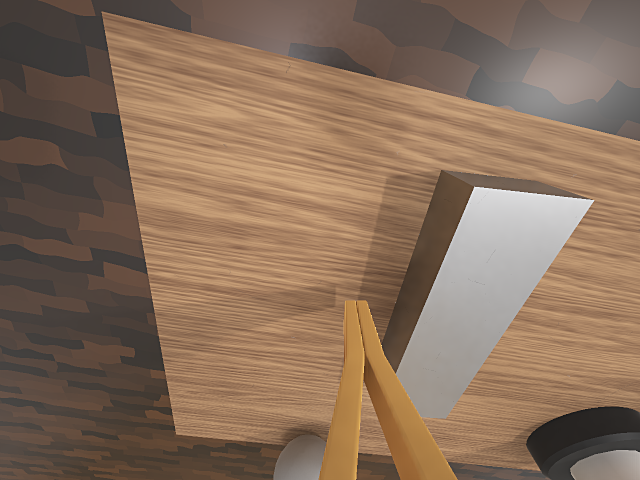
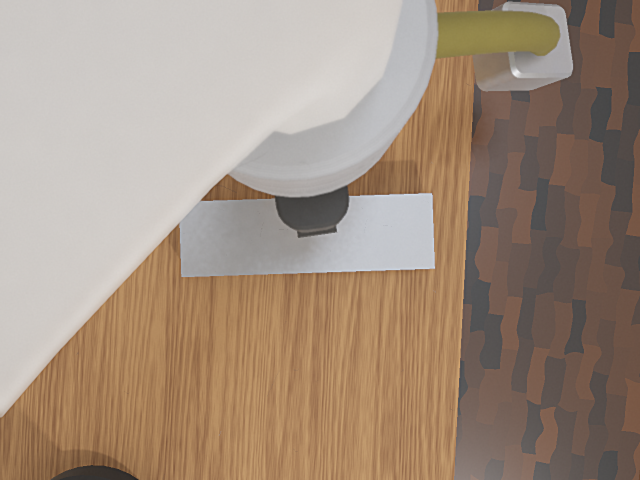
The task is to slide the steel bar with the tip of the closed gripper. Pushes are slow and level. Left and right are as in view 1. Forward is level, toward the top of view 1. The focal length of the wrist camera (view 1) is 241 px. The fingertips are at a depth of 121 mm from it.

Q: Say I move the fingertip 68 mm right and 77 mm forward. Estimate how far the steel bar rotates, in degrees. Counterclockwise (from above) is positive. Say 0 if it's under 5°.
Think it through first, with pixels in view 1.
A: The push goes from [354, 312] to [566, 149].
In view 1, it goes mostly right.
The center of mass is at [443, 317]. Projected to the push's height, it's at [446, 321].
The push's line passes above the center of mass.
Pushing right, above the center of mass, turns it clockwise.
Answer: -20

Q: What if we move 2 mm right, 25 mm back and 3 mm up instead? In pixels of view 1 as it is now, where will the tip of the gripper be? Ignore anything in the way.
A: [355, 349]

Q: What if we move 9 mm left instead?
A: [336, 312]

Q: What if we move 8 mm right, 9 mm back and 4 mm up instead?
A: [370, 331]
